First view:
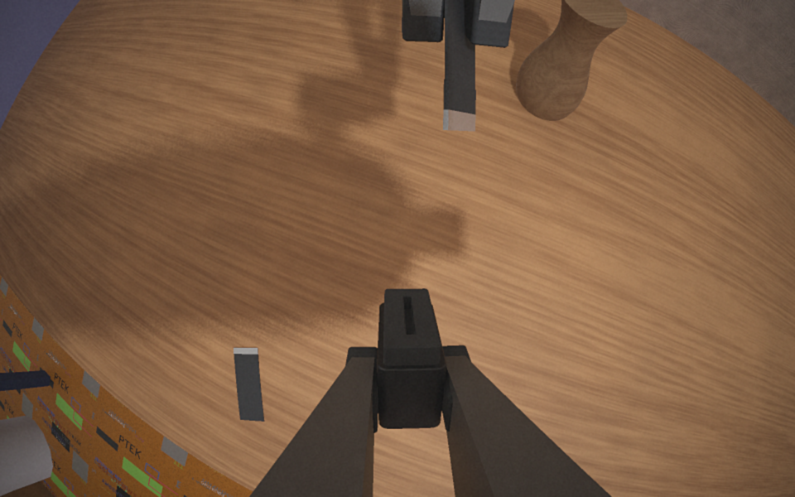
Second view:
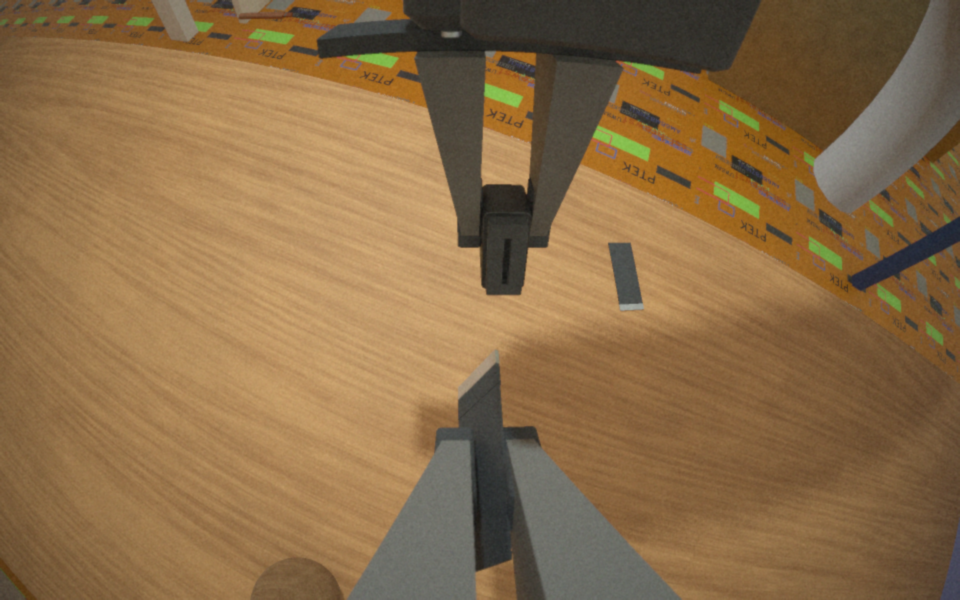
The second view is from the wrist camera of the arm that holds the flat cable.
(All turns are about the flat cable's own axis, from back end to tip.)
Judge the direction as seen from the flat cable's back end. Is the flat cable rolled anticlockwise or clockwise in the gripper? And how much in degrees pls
clockwise, 30°

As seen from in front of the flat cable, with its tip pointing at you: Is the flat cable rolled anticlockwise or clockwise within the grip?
anticlockwise

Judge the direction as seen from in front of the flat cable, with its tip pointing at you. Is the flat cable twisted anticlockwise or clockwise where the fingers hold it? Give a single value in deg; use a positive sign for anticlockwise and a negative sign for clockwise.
30

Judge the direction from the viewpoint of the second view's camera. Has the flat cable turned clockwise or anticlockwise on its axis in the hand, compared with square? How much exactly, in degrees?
clockwise, 30°
